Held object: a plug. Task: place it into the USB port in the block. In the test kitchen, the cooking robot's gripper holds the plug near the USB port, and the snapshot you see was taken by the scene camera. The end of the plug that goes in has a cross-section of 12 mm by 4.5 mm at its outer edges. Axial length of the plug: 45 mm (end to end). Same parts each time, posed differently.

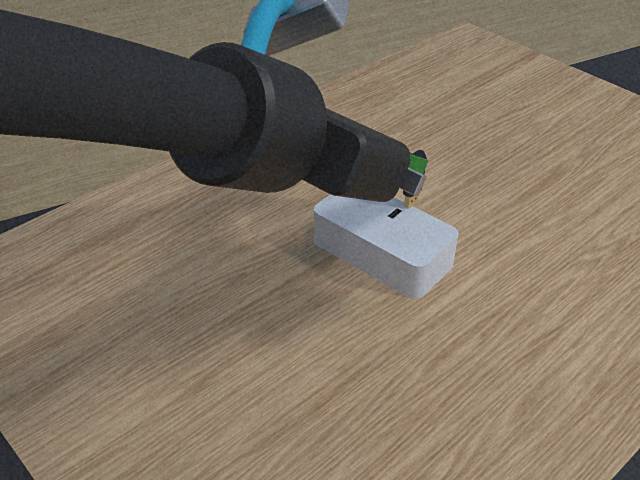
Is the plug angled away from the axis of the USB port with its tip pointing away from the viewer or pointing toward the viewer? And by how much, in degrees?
4° toward

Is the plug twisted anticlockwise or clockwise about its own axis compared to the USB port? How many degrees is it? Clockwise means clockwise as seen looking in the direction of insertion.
0°

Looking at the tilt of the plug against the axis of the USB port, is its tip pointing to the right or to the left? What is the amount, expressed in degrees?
2° left

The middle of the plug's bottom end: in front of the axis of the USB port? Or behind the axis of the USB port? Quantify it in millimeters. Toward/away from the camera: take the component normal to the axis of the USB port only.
11.4 mm behind

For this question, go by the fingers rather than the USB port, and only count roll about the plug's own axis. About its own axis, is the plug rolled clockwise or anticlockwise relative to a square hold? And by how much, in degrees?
0°

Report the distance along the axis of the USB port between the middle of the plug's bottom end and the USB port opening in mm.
0.6 mm

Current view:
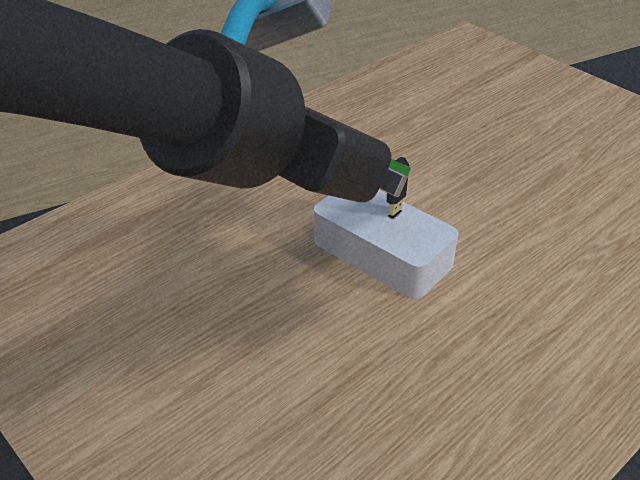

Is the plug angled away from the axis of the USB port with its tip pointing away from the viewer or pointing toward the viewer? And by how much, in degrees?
0°

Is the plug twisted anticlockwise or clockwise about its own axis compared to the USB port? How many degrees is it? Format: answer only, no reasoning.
0°

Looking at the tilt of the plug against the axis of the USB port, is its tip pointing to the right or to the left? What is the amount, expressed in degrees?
0°

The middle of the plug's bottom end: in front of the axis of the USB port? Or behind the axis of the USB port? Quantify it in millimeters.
0.0 mm

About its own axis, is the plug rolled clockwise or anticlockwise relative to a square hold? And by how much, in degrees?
0°

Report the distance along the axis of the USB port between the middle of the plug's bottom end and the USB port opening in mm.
2.4 mm

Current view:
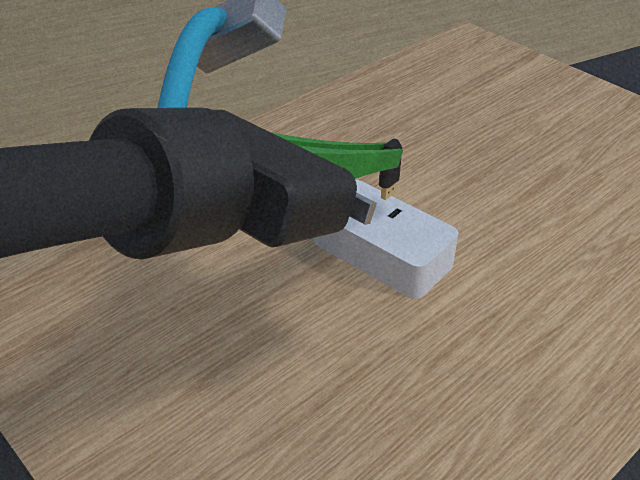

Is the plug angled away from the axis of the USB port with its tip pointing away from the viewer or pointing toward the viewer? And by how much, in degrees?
0°

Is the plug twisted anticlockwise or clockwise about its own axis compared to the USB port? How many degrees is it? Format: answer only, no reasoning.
0°

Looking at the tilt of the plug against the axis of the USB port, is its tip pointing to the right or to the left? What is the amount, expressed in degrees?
0°

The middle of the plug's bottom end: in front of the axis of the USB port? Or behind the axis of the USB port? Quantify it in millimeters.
9.5 mm in front

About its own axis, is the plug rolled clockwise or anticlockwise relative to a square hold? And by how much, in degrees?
0°

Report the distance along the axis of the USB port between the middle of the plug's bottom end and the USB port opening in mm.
23.7 mm

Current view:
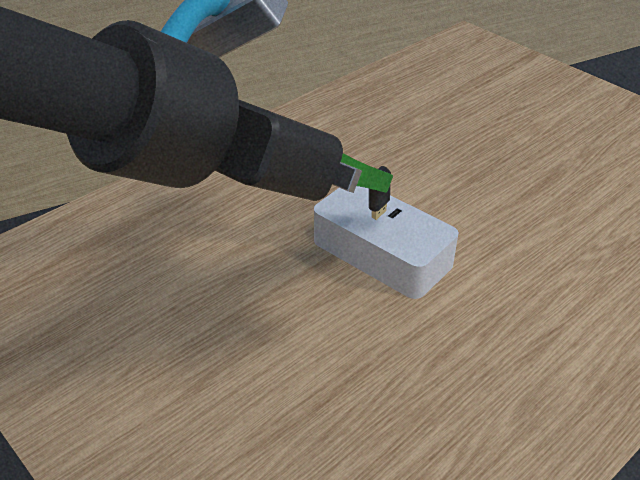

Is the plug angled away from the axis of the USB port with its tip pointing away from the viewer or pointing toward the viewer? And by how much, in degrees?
12° away

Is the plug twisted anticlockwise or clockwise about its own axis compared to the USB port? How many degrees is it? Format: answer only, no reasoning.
2° clockwise

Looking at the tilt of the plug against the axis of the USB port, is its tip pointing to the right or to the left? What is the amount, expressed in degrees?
2° right

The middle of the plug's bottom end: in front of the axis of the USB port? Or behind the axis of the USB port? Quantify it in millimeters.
18.2 mm in front

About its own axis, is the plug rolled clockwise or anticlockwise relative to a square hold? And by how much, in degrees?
2° clockwise

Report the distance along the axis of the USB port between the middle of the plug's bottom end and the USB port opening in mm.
13.1 mm

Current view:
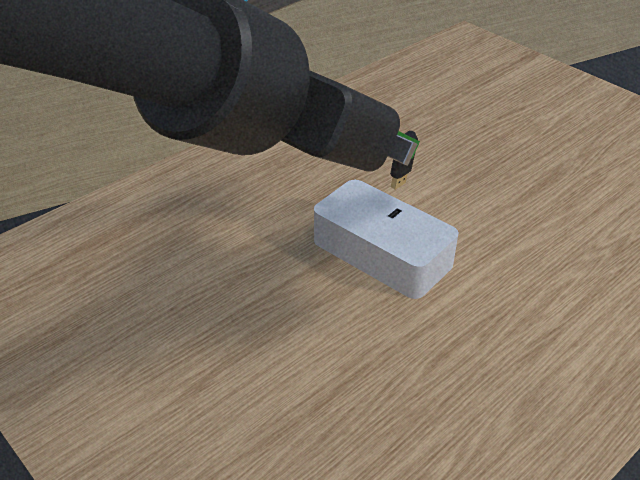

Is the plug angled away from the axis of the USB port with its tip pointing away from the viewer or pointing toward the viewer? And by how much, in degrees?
3° away

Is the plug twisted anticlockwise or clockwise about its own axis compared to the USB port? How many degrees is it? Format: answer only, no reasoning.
4° clockwise

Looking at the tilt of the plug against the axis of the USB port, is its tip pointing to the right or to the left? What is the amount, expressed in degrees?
5° left

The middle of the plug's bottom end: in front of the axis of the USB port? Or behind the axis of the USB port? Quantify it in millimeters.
1.9 mm in front

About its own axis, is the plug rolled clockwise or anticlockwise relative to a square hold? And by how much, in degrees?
4° clockwise

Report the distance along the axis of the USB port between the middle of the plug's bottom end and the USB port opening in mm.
28.0 mm

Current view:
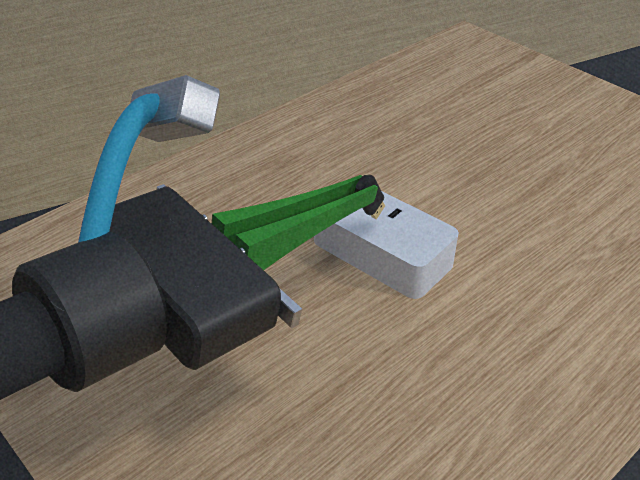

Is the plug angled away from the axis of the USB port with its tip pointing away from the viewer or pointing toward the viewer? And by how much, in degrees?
26° away

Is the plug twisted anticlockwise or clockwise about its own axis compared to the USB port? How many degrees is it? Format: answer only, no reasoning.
1° anticlockwise

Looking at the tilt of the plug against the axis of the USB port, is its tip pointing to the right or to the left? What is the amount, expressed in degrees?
15° right

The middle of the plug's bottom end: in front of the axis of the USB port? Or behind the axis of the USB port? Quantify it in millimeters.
22.8 mm in front

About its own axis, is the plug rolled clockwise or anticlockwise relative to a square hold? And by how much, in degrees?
10° anticlockwise

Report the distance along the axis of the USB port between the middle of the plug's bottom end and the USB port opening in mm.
19.0 mm

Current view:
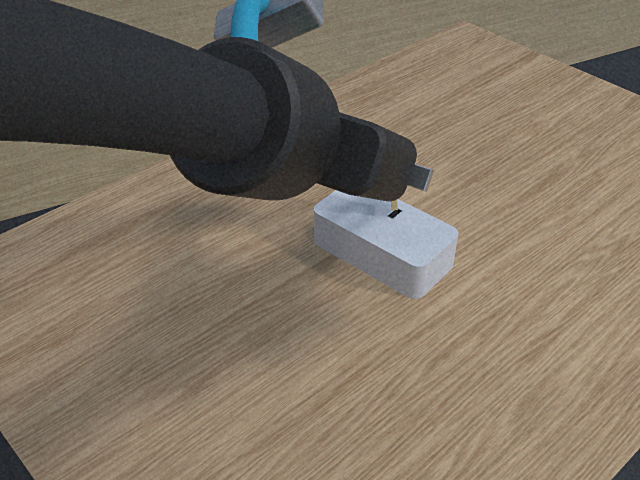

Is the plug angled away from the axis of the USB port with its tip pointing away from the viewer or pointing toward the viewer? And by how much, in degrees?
4° away

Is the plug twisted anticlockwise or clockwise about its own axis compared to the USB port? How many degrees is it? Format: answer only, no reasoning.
37° anticlockwise

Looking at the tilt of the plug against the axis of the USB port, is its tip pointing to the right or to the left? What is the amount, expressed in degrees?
8° right

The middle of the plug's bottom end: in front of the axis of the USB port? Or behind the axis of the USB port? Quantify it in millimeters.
1.5 mm in front

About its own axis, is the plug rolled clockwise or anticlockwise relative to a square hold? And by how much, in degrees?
28° anticlockwise

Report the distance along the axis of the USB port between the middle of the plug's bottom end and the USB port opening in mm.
9.2 mm

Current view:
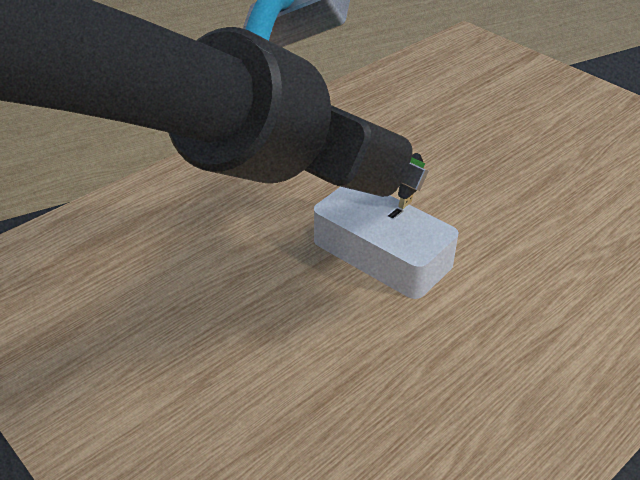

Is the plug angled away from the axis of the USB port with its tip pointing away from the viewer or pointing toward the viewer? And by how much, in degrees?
2° away

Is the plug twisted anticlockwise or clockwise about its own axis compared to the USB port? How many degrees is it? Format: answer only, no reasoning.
1° anticlockwise

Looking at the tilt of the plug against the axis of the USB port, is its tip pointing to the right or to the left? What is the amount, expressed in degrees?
4° left

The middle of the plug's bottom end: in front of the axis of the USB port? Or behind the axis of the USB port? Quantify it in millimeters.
11.4 mm behind

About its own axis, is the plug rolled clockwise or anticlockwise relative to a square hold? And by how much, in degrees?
0°

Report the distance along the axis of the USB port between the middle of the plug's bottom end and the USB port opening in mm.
0.3 mm
